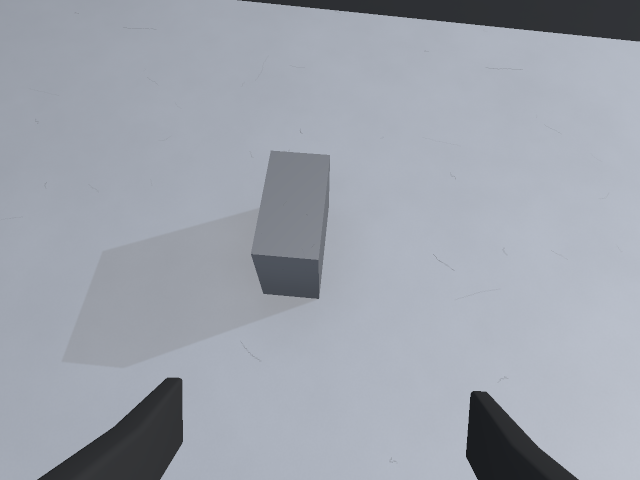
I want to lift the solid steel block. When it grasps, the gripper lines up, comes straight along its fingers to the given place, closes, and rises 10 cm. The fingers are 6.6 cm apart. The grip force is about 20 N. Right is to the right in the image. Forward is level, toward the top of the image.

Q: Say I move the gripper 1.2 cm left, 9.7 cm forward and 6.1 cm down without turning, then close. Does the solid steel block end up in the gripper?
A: Yes.
